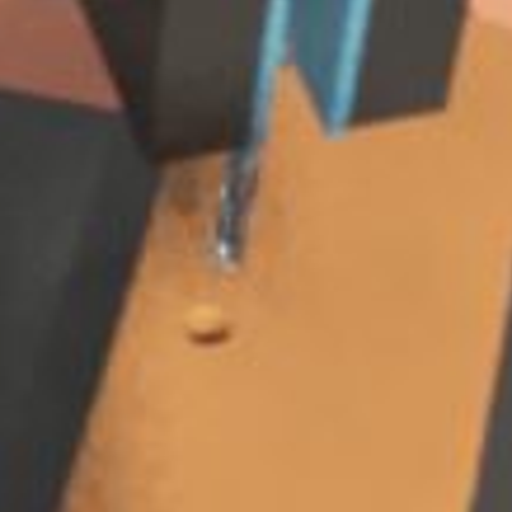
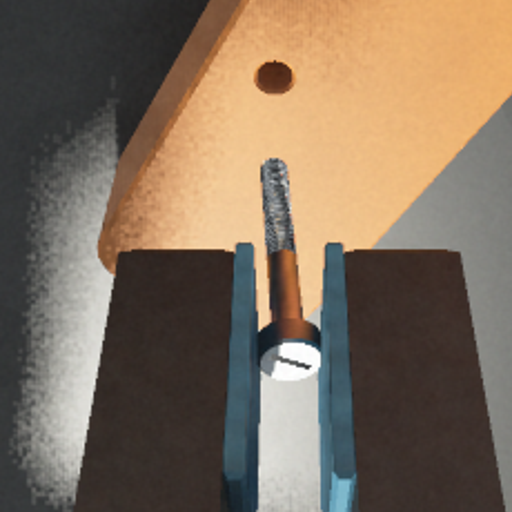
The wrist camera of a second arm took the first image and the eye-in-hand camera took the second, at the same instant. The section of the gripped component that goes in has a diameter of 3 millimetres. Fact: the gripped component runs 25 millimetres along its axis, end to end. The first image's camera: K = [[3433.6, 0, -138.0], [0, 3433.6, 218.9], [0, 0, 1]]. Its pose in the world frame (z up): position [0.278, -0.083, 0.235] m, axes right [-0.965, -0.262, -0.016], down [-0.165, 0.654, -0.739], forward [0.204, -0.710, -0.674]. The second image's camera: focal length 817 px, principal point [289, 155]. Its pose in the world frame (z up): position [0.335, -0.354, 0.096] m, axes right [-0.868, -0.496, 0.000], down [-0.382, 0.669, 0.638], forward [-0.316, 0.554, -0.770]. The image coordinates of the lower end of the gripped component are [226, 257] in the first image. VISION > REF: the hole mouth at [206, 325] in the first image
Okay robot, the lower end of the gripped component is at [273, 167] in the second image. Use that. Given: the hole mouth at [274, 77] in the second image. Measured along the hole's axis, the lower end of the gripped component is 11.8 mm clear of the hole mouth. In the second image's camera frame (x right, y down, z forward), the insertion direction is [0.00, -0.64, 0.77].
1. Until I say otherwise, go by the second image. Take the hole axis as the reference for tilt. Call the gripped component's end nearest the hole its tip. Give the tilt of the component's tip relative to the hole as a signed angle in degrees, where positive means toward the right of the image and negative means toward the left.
-4°
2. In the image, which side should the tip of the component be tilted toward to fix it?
Right
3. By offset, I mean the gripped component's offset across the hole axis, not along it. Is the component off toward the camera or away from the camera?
away from the camera
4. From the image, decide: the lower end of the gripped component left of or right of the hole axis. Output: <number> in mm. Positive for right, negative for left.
0.1
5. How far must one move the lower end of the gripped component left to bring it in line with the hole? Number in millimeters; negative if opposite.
0.1
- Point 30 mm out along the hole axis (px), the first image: [224, 72]
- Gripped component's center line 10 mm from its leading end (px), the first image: [241, 170]
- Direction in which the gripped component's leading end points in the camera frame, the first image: [-0.05, 0.75, 0.66]
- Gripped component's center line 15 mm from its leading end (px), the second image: [282, 270]
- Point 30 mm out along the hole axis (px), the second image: [270, 270]
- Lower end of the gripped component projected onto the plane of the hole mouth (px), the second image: [275, 103]
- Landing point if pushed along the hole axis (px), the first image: [219, 353]
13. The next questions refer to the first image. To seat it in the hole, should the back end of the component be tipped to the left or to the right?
left
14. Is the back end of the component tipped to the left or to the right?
right
